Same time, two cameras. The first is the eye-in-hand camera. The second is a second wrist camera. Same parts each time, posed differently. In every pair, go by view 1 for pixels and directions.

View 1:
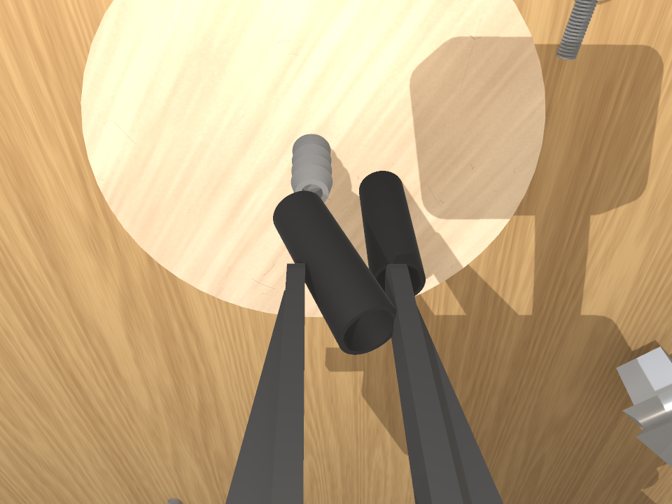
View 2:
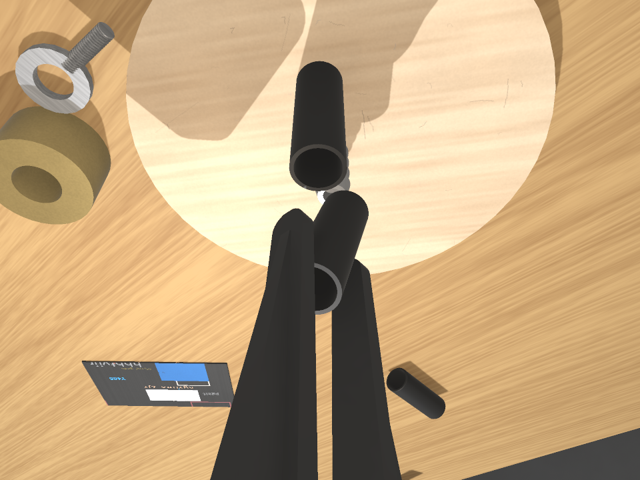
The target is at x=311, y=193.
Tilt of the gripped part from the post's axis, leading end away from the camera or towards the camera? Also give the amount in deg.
Towards, 1 degree
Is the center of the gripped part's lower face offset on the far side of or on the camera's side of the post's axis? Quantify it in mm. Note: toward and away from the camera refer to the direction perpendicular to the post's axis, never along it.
Far side, 2 mm
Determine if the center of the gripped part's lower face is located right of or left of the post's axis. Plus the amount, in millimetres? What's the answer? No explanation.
Left, 4 mm
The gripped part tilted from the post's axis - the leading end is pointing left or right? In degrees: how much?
Left, 21 degrees
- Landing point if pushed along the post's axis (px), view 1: x=298, y=200
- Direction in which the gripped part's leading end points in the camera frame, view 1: [-0.39, -0.62, 0.68]

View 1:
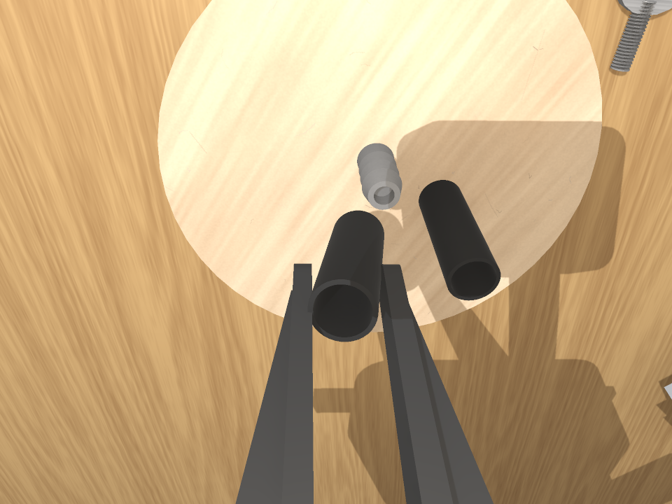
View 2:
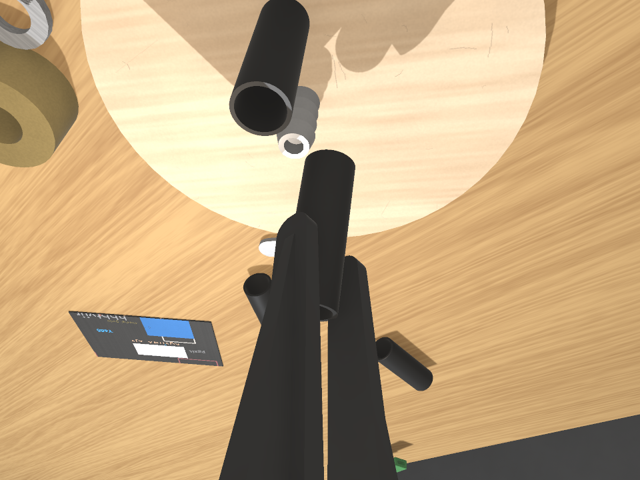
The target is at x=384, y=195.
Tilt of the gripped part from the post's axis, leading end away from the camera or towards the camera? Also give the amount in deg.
Away, 14 degrees
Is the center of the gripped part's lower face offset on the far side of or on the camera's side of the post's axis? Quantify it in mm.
Far side, 7 mm
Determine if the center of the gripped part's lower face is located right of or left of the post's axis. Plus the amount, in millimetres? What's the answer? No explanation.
Left, 9 mm
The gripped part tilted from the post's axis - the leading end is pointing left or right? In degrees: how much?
Right, 6 degrees
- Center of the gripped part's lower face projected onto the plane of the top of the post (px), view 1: x=356, y=221
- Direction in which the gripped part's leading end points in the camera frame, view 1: [0.11, -0.39, 0.92]

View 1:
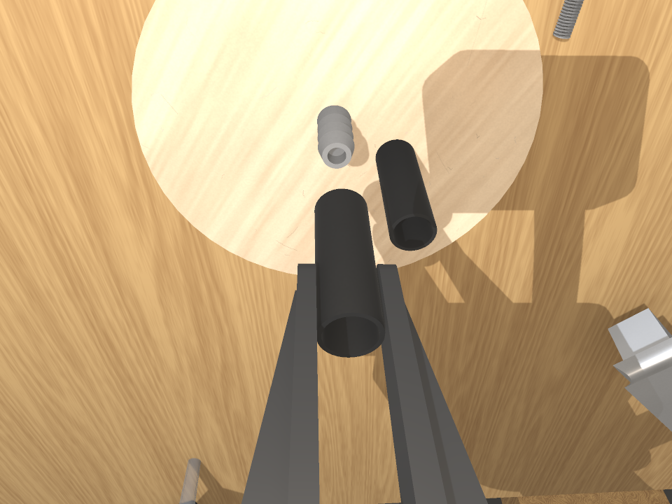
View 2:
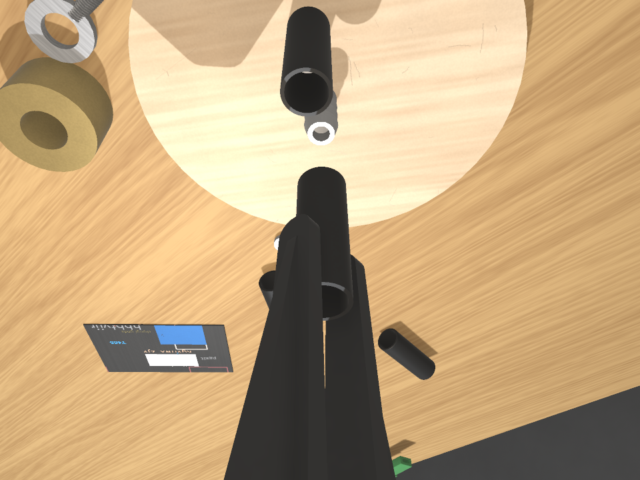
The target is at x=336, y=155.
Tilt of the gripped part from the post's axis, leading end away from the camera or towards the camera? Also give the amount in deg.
0 degrees
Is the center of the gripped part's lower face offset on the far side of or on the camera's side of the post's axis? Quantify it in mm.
0 mm
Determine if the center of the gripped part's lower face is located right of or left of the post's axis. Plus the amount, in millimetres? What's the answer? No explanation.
0 mm
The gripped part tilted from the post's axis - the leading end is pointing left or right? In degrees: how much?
0 degrees
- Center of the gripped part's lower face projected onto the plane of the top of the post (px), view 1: x=336, y=155
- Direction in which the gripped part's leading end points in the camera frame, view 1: [-0.04, -0.66, 0.75]

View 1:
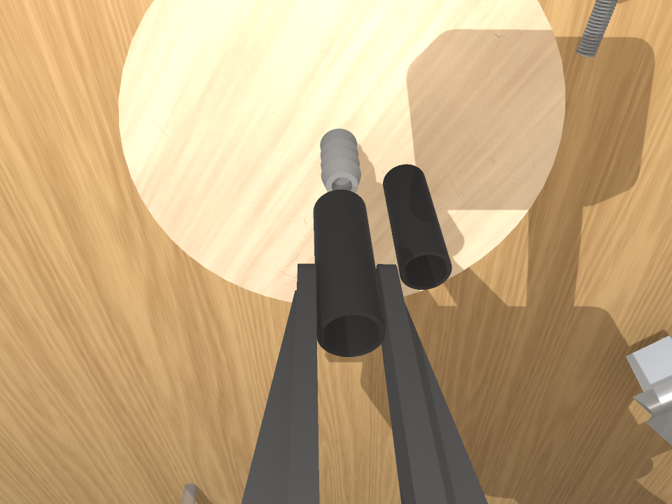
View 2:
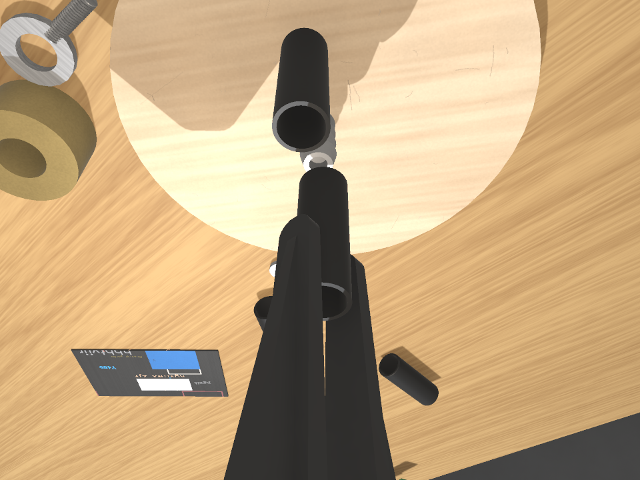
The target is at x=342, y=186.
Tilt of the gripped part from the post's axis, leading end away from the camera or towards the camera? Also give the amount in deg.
Away, 1 degree
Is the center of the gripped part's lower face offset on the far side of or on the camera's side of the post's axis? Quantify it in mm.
Far side, 1 mm
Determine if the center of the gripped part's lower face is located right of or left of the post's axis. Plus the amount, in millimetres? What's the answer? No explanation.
Left, 1 mm
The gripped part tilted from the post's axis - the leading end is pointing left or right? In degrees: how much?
Left, 1 degree
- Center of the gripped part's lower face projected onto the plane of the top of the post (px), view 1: x=338, y=189
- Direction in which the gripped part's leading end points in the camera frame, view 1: [-0.05, -0.65, 0.76]

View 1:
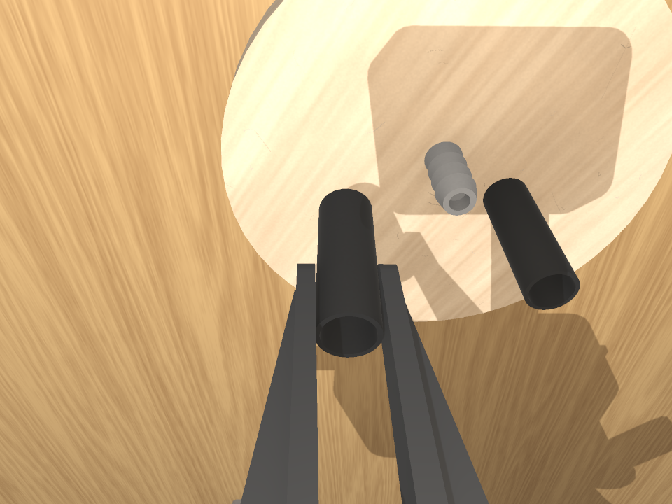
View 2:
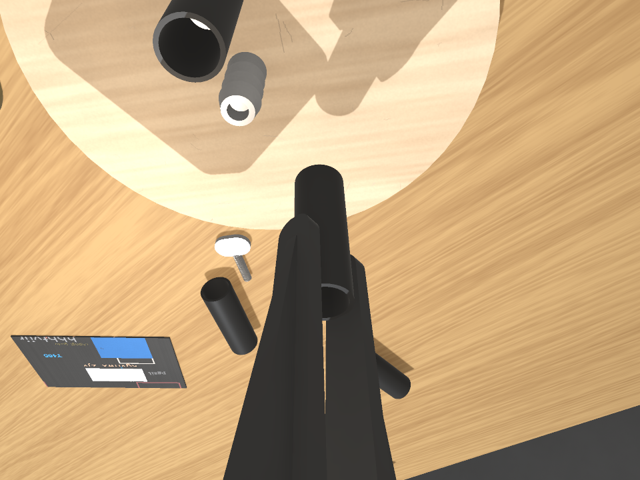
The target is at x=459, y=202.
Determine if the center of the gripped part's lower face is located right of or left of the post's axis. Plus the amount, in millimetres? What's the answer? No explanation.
Left, 31 mm
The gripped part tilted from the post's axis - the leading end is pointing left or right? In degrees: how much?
Right, 2 degrees
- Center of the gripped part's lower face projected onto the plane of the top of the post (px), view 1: x=345, y=206
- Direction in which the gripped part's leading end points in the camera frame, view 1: [0.00, -0.66, 0.75]
